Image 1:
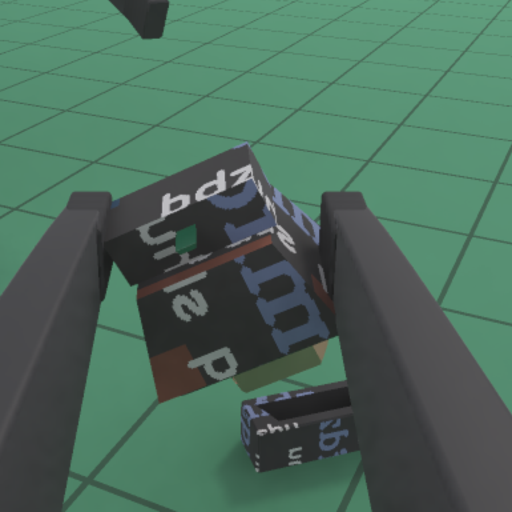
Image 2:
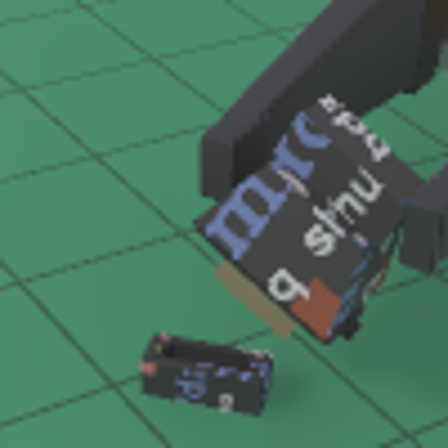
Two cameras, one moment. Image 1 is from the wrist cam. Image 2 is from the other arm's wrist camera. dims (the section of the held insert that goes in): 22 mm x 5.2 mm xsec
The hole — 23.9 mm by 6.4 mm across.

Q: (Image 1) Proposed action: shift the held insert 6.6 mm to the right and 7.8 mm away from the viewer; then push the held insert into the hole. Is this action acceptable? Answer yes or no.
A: No. Tilt the held insert's rear end 25 deg to the right and 10 deg away from the viewer, pivoting on its tip. Turn it 17 deg anticlockwise, as seen from its rear end. Then make that move, and slide it straight in.

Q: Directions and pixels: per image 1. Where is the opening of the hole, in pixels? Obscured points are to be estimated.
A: (312, 403)

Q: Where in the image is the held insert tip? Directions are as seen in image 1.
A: (282, 370)

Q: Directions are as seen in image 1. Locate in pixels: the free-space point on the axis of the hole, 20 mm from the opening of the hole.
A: (316, 323)

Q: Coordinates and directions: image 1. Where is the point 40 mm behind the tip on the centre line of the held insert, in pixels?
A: (193, 220)

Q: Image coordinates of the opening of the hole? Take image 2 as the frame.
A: (207, 356)

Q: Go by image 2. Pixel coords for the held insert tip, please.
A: (254, 304)

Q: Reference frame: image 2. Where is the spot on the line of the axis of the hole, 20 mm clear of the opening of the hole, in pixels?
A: (211, 283)

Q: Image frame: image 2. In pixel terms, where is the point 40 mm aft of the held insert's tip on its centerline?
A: (349, 175)

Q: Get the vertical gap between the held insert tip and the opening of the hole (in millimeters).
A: 13.5 mm

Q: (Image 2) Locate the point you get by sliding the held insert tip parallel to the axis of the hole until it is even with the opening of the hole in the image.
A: (250, 352)

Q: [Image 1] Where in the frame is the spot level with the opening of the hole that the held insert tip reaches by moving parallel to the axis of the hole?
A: (280, 425)
